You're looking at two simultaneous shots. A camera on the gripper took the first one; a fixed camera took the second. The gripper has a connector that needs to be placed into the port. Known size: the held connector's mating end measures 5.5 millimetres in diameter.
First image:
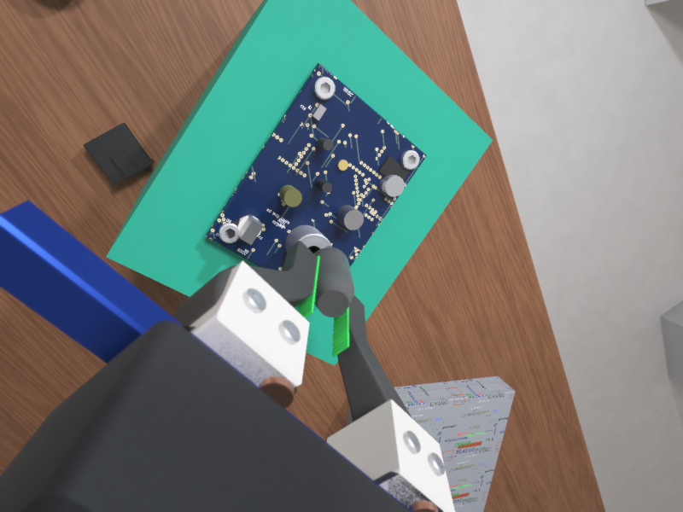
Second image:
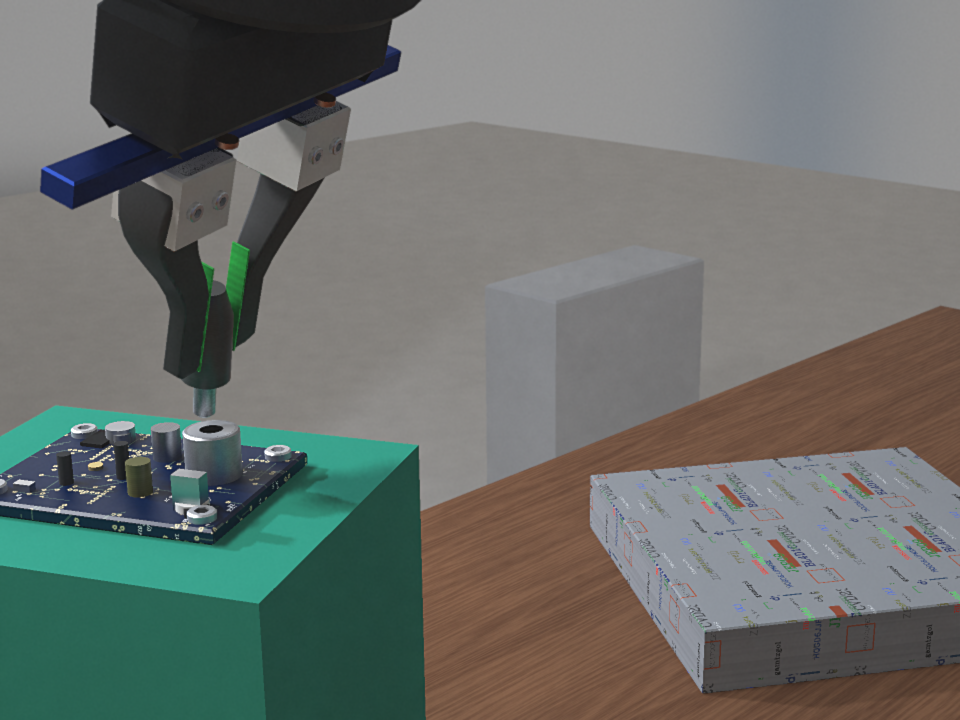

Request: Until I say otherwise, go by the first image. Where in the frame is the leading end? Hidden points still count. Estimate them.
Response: (327, 252)
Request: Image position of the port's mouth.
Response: (313, 253)
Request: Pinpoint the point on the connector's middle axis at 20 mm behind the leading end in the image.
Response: (330, 278)
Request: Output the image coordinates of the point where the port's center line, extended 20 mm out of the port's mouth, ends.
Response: (331, 274)
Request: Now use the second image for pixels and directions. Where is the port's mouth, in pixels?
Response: (211, 429)
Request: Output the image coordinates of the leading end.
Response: (204, 413)
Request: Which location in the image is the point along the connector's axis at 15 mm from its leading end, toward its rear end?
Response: (206, 361)
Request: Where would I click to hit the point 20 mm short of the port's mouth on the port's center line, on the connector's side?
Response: (205, 351)
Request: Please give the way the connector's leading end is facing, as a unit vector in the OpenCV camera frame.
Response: [-0.13, 0.85, 0.51]
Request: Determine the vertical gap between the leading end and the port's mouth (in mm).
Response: 2.7
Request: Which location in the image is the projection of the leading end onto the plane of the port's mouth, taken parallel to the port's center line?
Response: (204, 424)
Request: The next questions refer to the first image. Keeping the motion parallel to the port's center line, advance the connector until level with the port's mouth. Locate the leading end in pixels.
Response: (325, 250)
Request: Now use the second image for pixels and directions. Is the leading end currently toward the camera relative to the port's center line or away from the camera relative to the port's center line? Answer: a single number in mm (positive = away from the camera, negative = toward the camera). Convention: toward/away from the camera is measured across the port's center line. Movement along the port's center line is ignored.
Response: 4.1
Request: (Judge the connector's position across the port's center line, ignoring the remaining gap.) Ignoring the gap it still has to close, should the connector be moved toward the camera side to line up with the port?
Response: Yes
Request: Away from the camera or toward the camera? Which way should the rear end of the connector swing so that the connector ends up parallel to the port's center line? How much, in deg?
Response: 14.3° away
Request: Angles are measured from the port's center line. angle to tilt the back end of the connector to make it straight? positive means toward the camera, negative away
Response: -14.3°
